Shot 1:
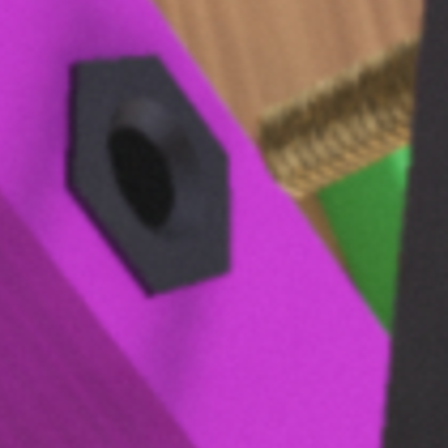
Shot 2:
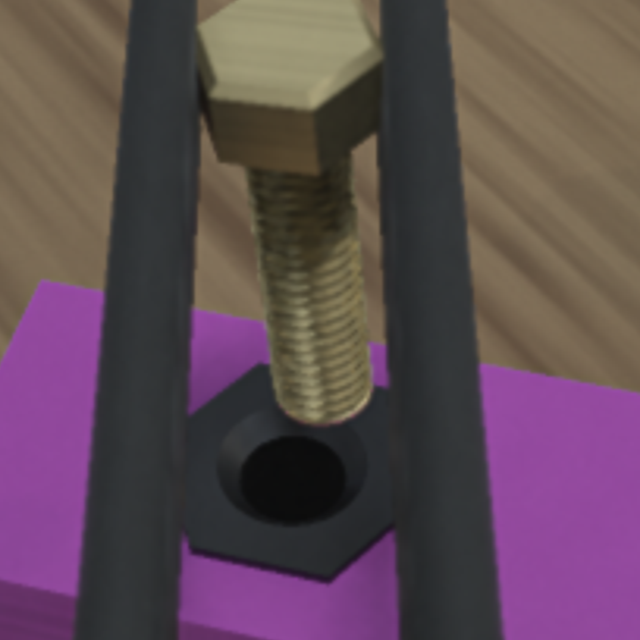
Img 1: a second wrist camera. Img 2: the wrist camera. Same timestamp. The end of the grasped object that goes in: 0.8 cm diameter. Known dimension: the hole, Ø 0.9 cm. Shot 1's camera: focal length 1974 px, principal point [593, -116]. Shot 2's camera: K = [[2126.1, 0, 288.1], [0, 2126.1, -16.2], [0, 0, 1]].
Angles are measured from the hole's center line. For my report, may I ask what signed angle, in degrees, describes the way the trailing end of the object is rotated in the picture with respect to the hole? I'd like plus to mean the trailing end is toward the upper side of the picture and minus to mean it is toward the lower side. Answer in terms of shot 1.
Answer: +3°
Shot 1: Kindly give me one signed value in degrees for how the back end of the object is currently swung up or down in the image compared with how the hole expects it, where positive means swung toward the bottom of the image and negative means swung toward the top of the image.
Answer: -3°
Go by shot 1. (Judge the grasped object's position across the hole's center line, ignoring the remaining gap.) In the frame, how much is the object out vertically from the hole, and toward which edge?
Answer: 3 mm, toward the bottom edge
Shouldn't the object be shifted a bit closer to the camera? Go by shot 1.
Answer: Yes
